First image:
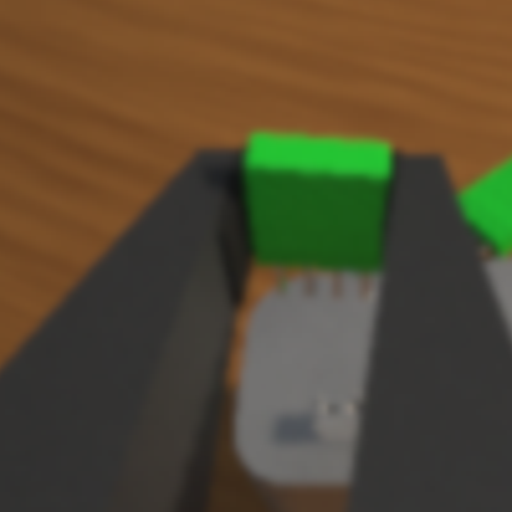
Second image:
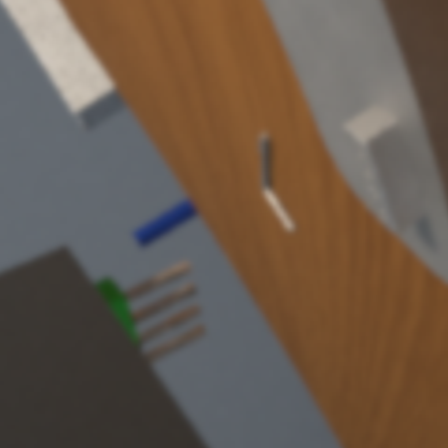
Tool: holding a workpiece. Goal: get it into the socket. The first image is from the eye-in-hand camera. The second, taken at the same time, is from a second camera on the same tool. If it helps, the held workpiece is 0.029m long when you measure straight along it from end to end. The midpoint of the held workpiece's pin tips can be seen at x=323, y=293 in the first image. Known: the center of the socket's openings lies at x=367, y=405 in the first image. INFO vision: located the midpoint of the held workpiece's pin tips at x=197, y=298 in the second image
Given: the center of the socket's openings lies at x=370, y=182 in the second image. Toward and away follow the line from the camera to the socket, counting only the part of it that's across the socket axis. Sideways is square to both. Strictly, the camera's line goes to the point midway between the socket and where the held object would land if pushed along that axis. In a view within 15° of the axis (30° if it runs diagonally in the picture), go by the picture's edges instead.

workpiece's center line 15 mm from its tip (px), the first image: x=320, y=227
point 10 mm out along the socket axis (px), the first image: x=353, y=365
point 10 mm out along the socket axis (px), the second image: x=304, y=226
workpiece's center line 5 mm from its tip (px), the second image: x=161, y=317
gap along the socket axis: 26 mm
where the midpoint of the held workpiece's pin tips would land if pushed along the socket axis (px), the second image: x=371, y=185
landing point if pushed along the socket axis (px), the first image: x=363, y=405
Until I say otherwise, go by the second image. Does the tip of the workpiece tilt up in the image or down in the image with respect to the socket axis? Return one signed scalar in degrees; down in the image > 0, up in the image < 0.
3
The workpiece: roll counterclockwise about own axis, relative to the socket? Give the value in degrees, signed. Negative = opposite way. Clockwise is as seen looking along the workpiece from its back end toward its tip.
-2
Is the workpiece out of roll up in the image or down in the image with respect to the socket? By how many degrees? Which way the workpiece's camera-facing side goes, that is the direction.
2 deg down
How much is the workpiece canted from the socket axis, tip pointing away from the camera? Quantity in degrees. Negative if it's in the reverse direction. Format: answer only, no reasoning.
13
